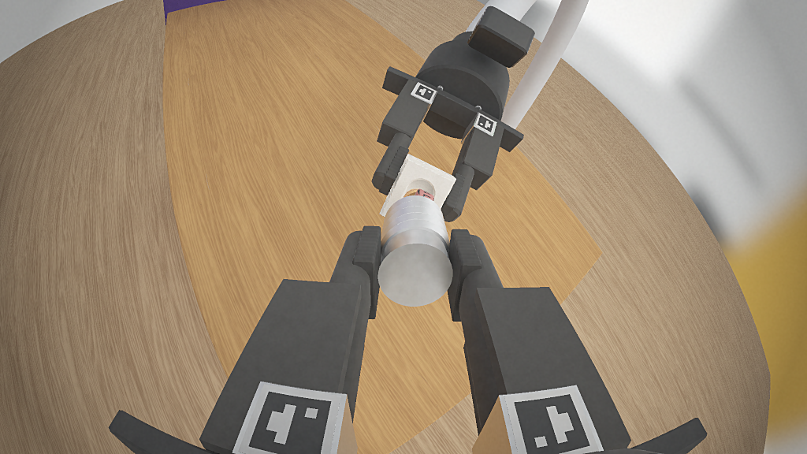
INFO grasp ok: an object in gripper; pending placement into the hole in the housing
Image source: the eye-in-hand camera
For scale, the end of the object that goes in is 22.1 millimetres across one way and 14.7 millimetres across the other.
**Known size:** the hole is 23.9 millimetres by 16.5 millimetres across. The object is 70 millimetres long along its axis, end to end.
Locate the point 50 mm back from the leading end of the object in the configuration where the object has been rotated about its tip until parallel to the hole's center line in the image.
(411, 233)
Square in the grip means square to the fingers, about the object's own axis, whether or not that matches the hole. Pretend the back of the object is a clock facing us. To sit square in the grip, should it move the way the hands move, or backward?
It should move backward, 25.3°.
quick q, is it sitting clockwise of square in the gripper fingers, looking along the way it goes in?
yes
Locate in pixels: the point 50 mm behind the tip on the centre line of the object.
(414, 249)
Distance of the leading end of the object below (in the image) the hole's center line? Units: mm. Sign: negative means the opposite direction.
0.9
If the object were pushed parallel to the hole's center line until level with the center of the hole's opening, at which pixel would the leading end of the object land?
(413, 200)
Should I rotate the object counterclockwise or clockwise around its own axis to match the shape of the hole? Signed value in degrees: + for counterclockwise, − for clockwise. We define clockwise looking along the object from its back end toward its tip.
1.9
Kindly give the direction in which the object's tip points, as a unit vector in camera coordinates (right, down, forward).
[0.02, -0.42, 0.91]
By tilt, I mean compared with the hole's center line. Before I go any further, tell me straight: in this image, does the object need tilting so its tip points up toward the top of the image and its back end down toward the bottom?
No
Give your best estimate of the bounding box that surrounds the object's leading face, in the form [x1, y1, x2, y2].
[398, 189, 427, 220]
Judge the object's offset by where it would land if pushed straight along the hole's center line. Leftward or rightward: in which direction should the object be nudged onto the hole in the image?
Rightward
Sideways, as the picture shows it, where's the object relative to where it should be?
Too far left
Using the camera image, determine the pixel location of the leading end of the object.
(412, 205)
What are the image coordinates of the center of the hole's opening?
(417, 198)
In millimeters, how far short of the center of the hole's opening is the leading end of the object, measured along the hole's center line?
Can't tell exactly from nearly end-on: roughly 0 to 19 mm. A side view would help.
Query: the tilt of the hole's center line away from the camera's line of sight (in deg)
11.6 deg
